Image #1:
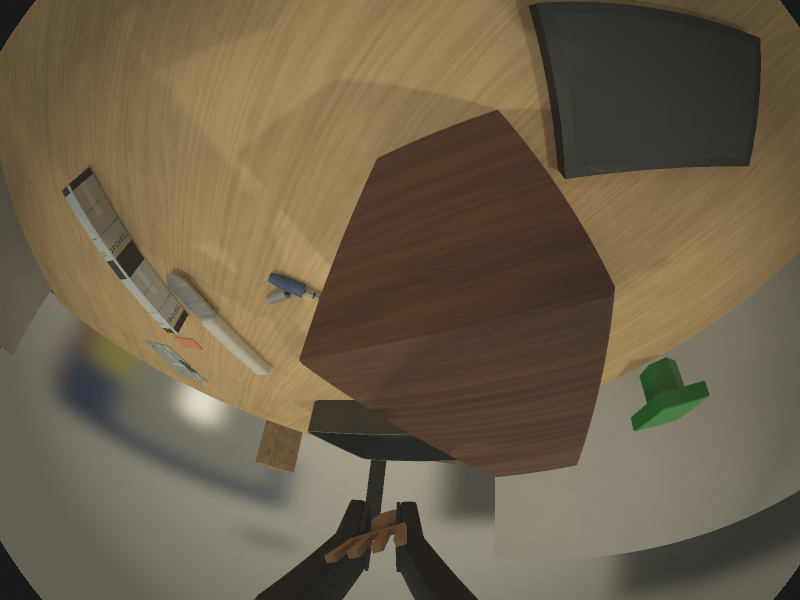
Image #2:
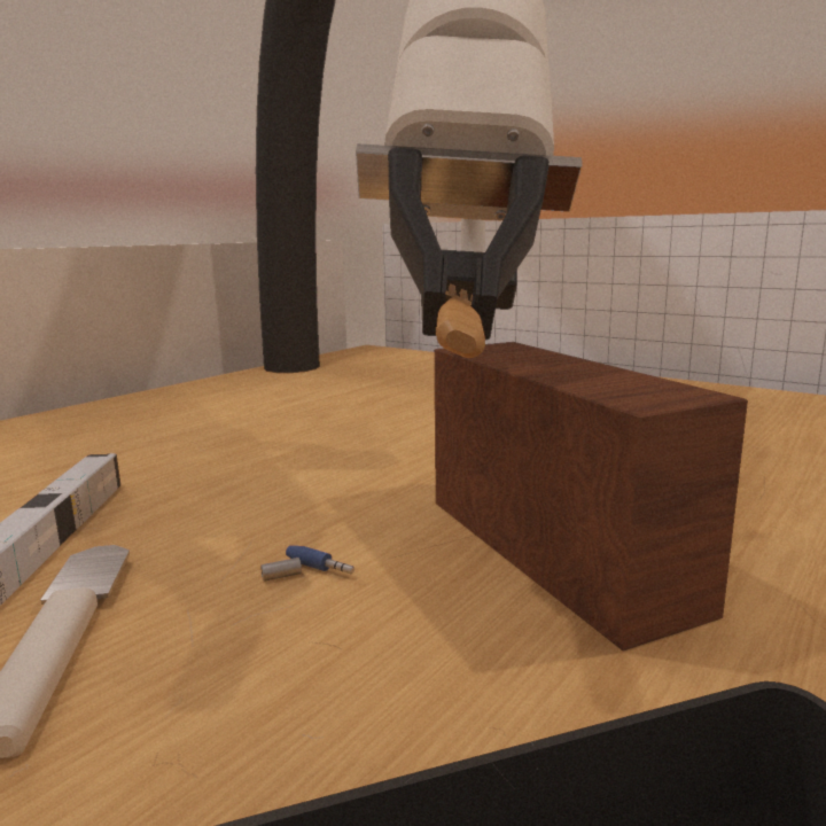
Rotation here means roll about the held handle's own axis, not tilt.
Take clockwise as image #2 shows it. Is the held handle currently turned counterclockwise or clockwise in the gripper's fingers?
clockwise
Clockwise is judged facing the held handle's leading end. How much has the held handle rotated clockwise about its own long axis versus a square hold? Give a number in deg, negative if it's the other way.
19.9
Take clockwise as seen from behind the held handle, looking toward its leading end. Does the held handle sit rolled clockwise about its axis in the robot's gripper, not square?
no
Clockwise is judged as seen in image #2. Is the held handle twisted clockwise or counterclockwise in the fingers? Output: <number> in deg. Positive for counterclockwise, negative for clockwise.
-19.9
